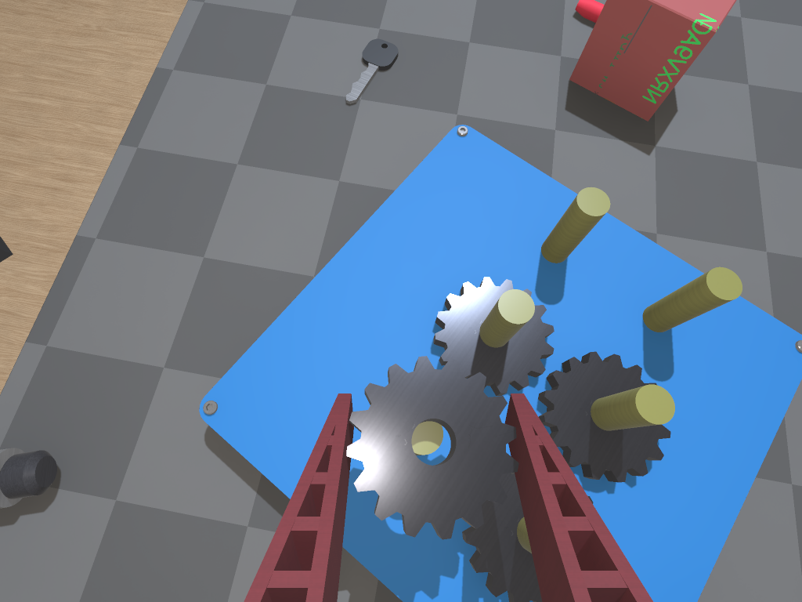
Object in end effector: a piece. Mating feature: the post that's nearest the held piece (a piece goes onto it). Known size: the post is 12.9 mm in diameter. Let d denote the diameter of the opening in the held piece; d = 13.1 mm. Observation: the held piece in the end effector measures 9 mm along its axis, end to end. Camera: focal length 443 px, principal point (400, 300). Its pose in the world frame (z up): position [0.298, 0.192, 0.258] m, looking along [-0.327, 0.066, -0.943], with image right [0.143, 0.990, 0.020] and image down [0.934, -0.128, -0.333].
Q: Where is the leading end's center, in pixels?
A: (429, 443)
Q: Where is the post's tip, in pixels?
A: (423, 433)
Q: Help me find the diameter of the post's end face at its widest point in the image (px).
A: 42 px
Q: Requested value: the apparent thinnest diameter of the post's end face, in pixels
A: 40 px
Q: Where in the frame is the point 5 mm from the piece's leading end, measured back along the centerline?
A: (432, 442)
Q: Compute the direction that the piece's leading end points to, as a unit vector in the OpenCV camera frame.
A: [-0.08, 0.35, 0.93]
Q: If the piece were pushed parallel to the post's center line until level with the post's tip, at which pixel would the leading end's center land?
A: (429, 443)
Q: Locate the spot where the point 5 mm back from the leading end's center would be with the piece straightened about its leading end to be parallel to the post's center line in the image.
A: (431, 442)
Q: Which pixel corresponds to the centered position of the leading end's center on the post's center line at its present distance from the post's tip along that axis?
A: (423, 432)
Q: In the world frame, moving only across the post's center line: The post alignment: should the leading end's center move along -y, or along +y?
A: -y
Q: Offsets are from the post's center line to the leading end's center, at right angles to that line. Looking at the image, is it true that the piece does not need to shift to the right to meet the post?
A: Yes
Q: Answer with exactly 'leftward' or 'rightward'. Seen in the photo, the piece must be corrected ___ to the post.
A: leftward
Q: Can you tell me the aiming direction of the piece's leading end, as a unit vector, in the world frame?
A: [0.01, -0.06, -1.00]
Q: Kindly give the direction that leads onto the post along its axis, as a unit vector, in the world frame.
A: [0.00, 0.00, -1.00]
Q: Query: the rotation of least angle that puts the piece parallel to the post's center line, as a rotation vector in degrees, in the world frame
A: [3, 0, 0]
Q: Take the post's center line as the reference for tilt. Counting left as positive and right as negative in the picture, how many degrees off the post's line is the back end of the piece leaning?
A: -3°
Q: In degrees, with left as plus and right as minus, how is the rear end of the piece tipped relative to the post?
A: -3°
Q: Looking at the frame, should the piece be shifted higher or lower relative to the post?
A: Higher
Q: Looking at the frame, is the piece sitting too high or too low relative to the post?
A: Too low
